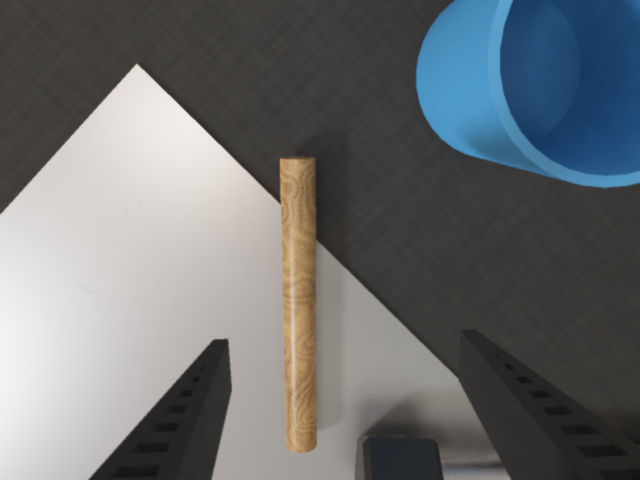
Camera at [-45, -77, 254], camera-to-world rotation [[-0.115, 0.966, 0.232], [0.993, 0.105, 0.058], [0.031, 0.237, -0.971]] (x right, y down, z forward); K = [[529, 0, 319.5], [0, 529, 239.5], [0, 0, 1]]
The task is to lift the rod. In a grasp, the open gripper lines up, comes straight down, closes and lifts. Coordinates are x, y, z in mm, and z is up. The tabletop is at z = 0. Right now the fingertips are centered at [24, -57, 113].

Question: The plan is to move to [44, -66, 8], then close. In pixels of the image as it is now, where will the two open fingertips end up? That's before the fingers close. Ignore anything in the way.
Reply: [236, 301] and [372, 296]

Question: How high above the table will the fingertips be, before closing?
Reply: 8 mm

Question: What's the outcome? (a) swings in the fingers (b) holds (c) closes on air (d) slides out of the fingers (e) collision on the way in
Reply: b

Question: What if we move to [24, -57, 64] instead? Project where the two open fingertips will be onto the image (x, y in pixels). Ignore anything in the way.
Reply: [247, 304] and [422, 297]

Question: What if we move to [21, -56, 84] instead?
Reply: [243, 319] and [437, 311]

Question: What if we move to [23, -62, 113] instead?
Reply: [212, 361] and [442, 352]

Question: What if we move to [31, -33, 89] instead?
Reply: [308, 357] and [503, 349]
